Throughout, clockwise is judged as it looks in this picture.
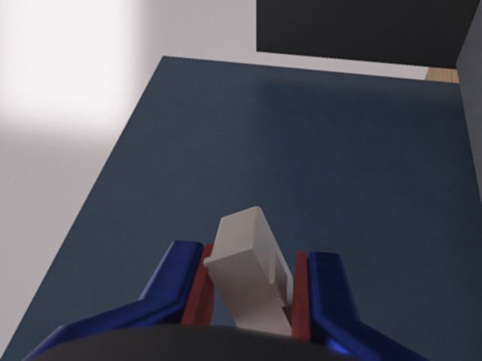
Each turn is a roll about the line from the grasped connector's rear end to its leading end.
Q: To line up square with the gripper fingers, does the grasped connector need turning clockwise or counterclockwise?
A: clockwise
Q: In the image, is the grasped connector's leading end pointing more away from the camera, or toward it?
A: away
